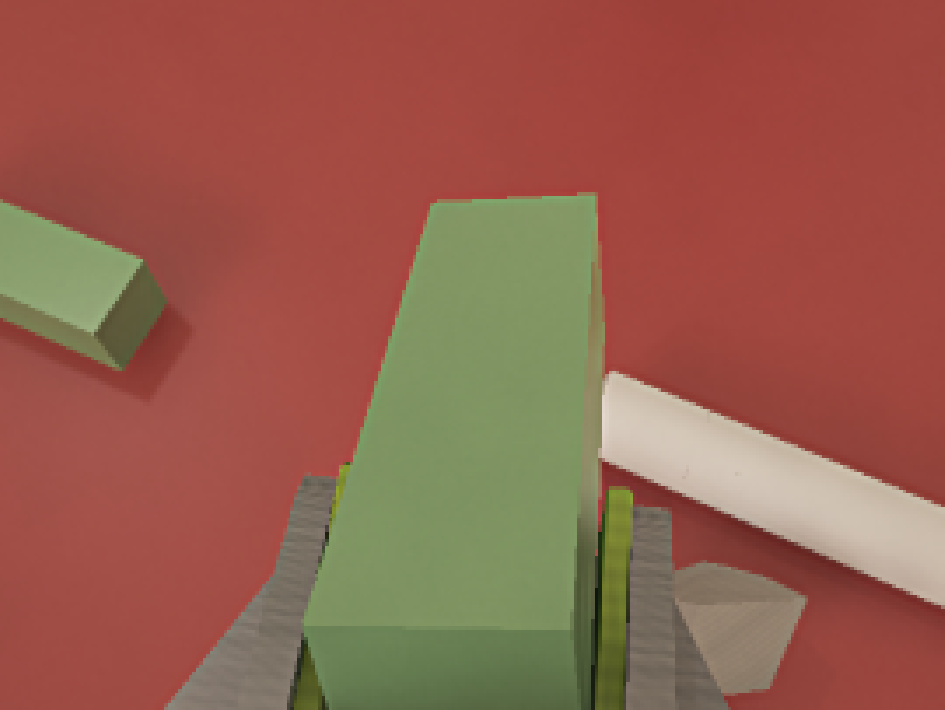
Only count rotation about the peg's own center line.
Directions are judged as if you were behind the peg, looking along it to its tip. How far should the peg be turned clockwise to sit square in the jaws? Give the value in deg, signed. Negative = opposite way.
8
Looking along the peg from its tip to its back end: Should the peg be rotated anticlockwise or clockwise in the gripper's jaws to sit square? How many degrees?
8° anticlockwise
